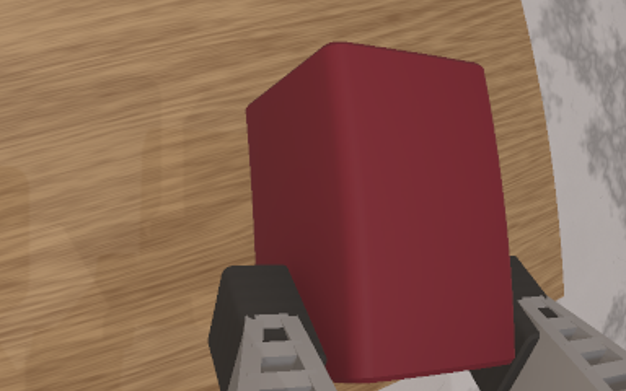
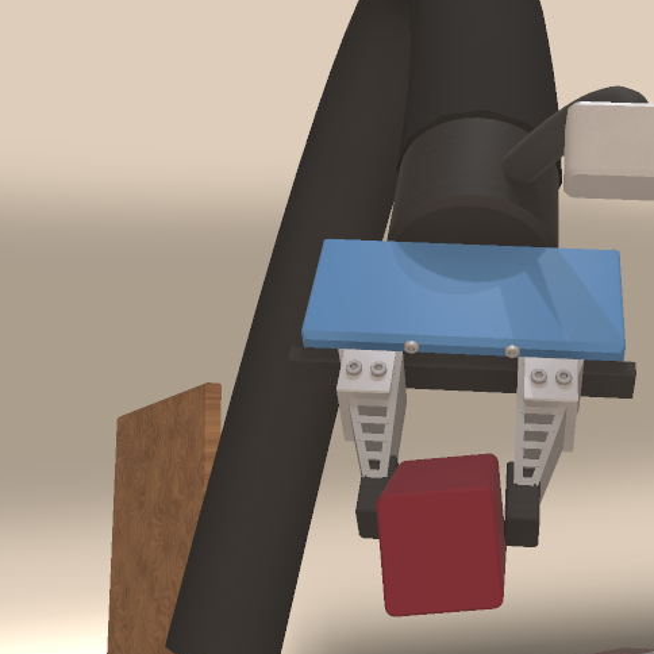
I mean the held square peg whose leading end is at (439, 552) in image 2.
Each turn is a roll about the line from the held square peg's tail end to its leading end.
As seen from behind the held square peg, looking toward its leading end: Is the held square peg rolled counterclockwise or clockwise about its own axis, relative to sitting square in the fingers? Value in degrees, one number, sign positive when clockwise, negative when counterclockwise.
+8
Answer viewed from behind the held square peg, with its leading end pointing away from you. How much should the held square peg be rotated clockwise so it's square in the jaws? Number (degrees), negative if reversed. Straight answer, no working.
-8
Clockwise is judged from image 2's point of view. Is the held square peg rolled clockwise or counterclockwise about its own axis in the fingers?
Counterclockwise
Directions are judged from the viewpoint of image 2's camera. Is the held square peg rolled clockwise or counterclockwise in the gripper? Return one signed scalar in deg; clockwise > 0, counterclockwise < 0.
-8
